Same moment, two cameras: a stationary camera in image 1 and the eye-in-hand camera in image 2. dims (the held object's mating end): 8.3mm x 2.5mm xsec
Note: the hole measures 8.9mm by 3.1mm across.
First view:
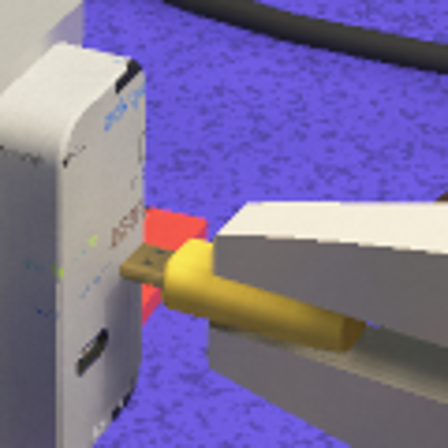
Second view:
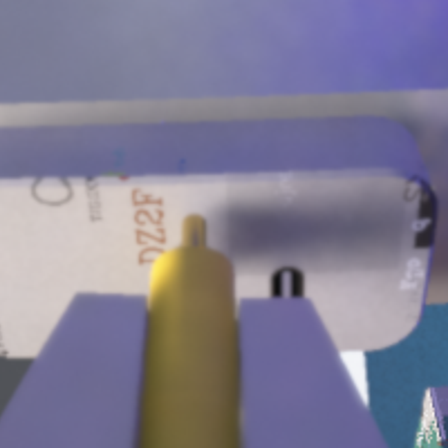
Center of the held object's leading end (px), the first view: [131, 259]
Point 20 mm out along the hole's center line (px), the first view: [227, 390]
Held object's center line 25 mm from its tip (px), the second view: [189, 434]
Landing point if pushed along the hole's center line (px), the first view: [122, 257]
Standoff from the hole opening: 1.3 mm
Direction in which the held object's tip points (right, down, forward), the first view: [-0.87, -0.18, 0.45]
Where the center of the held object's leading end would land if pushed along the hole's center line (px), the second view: [193, 236]

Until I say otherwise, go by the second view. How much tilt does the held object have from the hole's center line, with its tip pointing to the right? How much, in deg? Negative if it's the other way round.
0

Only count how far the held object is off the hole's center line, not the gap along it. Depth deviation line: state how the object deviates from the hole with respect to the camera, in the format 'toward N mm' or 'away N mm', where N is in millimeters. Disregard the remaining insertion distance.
toward 9.5 mm

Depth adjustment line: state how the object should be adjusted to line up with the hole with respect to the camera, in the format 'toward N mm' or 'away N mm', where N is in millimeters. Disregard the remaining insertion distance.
away 9.5 mm
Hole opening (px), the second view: [286, 299]
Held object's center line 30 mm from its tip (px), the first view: [337, 315]

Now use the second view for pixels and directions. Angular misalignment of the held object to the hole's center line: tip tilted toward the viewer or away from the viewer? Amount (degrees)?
0°
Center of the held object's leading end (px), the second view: [193, 244]

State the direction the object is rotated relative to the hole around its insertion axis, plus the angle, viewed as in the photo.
clockwise, 4°

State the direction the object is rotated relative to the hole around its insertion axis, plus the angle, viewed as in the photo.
clockwise, 4°
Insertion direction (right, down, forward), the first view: [-0.87, -0.18, 0.46]
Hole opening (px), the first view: [92, 351]

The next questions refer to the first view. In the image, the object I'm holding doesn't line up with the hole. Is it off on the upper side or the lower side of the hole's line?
upper

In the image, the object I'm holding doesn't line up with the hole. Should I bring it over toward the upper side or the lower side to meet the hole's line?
lower
